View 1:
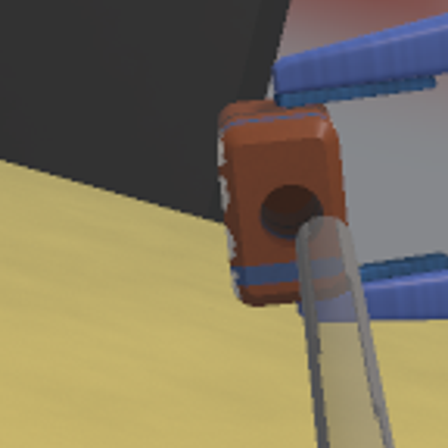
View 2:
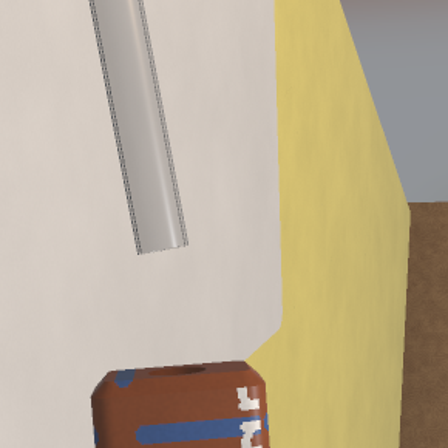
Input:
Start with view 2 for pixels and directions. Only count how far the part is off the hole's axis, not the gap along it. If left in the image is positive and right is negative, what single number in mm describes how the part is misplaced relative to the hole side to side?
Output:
+1 mm

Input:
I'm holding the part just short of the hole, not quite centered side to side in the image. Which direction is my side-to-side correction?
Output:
Rightward.

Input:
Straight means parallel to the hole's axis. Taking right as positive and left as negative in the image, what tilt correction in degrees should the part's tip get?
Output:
-6°

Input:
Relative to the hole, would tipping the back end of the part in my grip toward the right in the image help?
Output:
Yes

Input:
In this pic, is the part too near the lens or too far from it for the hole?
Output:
Too near

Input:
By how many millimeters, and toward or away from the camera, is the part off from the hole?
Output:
4 mm toward the camera.

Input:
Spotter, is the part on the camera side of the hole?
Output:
Yes
